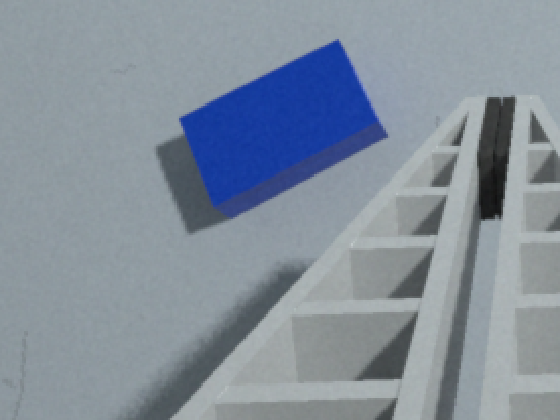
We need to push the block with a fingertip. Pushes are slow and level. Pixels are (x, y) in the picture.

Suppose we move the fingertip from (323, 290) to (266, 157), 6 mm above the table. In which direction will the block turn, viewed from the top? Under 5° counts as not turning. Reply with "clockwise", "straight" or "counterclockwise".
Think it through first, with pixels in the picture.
In the picture, it goes mostly up.
The center of mass is at (285, 127).
The push's line passes left of the center of mass.
Pushing up, left of the center of mass, turns it clockwise.
Answer: clockwise
